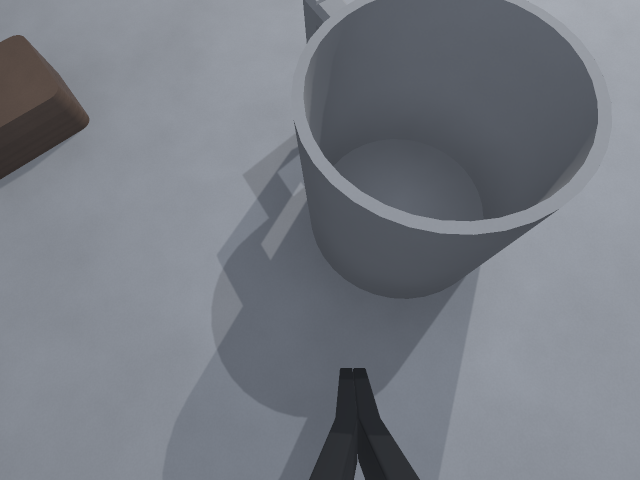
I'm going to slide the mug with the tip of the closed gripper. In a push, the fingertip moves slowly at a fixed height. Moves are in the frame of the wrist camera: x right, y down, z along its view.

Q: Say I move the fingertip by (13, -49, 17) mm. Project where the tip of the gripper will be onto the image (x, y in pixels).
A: (379, 258)

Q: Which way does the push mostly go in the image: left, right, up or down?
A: up

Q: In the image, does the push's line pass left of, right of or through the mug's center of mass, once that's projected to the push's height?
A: Through it

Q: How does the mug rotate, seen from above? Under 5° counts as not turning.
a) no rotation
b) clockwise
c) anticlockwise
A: a

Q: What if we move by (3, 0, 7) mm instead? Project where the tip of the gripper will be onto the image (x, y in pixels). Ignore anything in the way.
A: (359, 380)

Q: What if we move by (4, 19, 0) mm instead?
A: (363, 435)
